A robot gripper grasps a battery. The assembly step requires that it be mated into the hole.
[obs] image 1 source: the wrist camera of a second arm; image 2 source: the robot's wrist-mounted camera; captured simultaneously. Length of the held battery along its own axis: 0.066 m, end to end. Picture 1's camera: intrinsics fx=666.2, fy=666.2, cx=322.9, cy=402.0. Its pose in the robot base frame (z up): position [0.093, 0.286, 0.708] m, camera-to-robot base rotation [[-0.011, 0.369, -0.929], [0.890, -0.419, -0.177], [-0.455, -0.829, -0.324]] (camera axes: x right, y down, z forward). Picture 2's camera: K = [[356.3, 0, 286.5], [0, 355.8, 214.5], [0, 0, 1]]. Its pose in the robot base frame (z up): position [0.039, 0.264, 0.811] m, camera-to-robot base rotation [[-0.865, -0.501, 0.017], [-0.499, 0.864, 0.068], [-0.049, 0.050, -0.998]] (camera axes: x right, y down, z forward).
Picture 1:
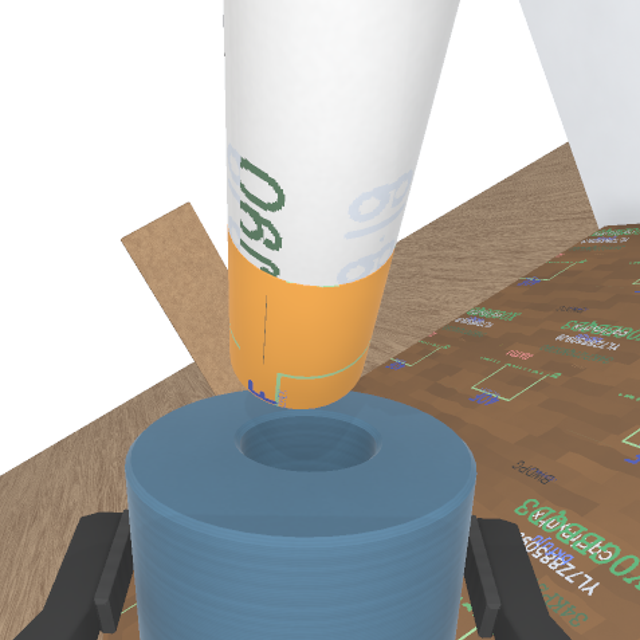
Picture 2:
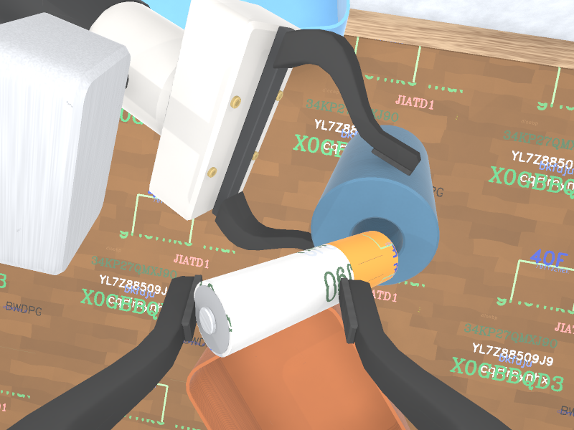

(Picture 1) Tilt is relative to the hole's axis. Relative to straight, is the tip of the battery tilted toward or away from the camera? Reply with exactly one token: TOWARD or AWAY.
AWAY
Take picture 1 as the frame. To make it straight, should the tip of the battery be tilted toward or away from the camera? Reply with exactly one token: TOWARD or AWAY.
TOWARD
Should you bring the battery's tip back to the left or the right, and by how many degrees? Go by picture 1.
The right, 3.9°
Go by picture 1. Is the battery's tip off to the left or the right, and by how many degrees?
The left, 3.9°
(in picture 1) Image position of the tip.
(297,354)
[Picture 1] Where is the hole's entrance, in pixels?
(308,437)
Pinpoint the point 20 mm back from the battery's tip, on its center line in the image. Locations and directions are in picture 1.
(310,245)
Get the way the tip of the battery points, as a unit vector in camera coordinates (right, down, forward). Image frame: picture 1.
[-0.11, 0.55, 0.83]
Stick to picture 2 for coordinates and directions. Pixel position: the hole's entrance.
(376,241)
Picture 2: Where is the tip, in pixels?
(375,256)
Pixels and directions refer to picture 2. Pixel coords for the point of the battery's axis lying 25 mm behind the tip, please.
(326,274)
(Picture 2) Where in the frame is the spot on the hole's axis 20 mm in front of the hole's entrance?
(371,272)
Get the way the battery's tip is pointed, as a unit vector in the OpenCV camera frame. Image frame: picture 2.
[0.76, -0.16, 0.63]
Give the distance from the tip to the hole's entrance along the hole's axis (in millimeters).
12
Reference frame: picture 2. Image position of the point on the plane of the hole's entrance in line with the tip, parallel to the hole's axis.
(378,237)
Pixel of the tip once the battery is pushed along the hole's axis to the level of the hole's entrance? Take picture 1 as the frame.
(296,437)
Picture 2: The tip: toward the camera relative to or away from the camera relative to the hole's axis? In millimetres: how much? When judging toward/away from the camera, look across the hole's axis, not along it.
2 mm toward
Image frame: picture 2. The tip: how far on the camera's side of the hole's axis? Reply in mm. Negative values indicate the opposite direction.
2
